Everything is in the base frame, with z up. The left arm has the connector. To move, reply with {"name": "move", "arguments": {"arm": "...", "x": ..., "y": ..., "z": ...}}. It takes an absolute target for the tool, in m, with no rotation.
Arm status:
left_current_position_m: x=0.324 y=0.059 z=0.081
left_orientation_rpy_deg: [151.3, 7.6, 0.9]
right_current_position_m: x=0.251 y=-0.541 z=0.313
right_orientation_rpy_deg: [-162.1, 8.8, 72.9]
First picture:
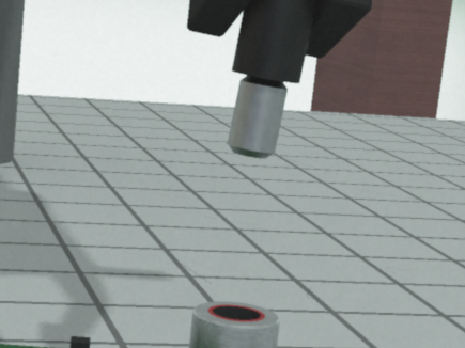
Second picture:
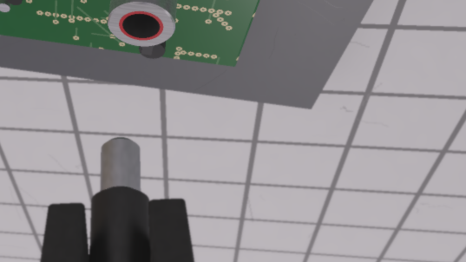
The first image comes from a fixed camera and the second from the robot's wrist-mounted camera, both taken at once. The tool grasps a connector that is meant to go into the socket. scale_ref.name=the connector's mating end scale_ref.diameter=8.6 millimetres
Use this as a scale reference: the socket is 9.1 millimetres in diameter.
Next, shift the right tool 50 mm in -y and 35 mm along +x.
{"name": "move", "arguments": {"arm": "right", "x": 0.286, "y": -0.591, "z": 0.313}}
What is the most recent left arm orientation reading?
[151.3, 7.6, 0.9]
